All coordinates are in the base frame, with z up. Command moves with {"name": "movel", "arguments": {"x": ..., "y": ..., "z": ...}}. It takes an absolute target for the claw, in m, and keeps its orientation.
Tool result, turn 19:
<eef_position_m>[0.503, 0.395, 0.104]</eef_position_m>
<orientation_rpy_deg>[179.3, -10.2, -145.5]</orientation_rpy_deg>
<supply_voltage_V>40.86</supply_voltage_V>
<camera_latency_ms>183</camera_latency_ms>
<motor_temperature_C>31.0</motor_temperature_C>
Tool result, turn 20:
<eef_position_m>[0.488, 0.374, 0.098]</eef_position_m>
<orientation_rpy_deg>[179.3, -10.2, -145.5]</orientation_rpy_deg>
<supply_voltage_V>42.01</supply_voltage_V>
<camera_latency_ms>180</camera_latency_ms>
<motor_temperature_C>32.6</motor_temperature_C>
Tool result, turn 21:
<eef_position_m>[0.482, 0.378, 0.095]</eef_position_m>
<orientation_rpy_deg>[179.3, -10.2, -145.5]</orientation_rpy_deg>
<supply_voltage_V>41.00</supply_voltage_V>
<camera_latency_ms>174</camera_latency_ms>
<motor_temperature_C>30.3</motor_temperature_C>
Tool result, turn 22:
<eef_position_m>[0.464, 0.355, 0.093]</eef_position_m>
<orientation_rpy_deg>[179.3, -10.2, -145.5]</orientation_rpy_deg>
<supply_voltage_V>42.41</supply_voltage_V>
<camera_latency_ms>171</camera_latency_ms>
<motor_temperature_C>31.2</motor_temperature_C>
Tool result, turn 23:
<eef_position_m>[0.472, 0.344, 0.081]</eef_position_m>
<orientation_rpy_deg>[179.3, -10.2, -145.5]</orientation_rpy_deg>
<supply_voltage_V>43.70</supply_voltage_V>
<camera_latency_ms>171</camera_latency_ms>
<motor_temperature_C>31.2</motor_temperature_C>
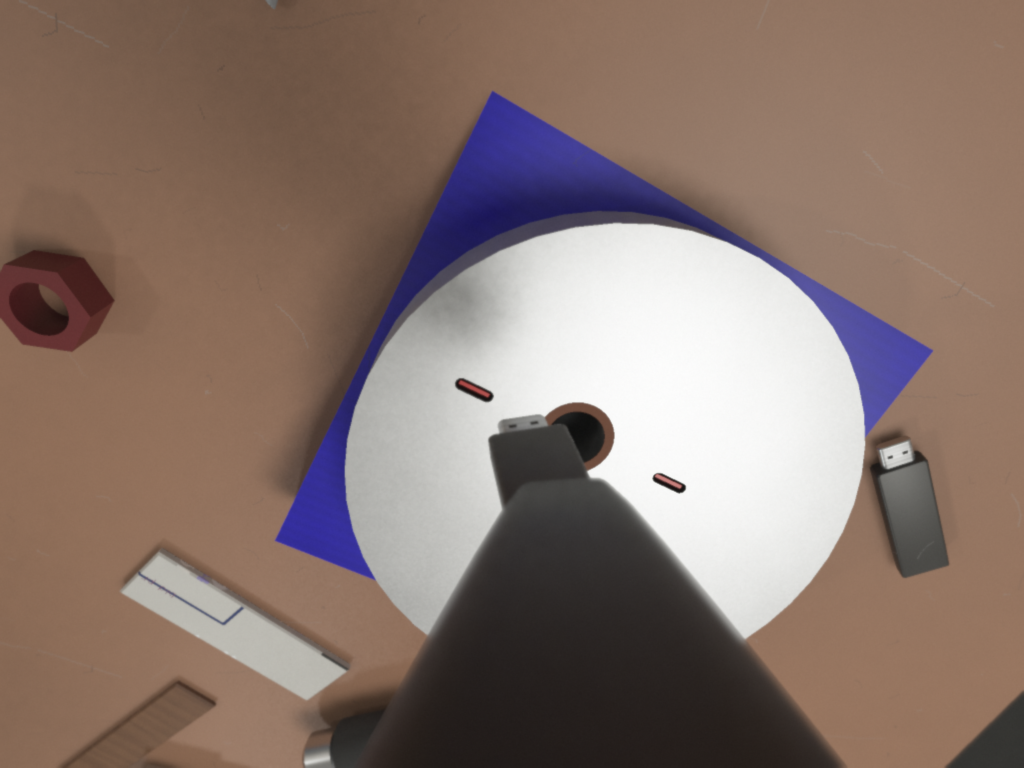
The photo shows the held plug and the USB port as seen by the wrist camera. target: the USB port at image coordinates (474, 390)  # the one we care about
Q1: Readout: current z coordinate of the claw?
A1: 0.081 m

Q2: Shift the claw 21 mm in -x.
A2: {"name": "movel", "arguments": {"x": 0.451, "y": 0.344, "z": 0.081}}

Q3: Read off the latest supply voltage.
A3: 43.70 V

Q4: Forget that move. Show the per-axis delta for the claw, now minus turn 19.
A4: [-0.031, -0.051, -0.023]
